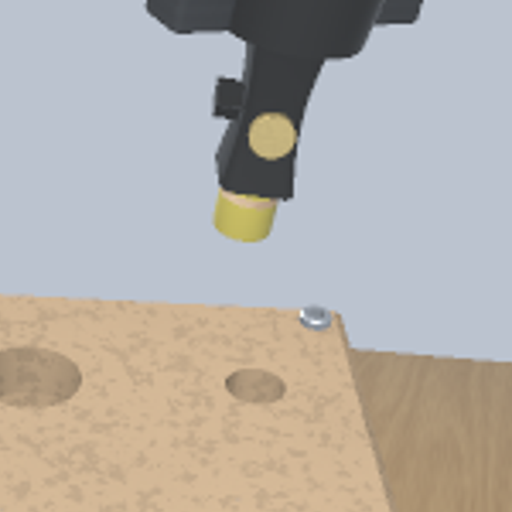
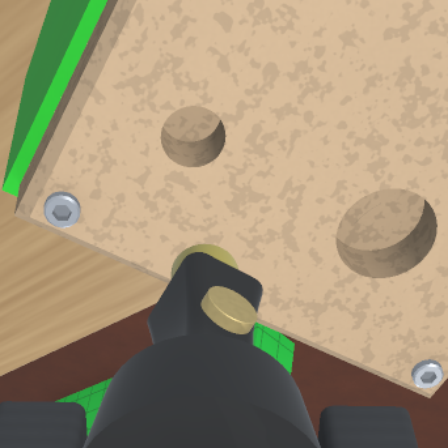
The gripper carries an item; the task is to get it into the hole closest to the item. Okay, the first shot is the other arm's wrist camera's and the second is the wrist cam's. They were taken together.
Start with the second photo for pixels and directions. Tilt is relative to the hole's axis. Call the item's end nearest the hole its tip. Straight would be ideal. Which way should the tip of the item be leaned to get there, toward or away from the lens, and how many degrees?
Toward the lens, 4°

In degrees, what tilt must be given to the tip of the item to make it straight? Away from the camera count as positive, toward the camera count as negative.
-4°

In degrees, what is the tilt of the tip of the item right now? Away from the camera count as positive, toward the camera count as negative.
+4°

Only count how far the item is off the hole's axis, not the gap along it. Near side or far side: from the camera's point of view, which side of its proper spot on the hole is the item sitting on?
Far side

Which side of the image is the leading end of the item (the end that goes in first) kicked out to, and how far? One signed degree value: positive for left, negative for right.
-3°
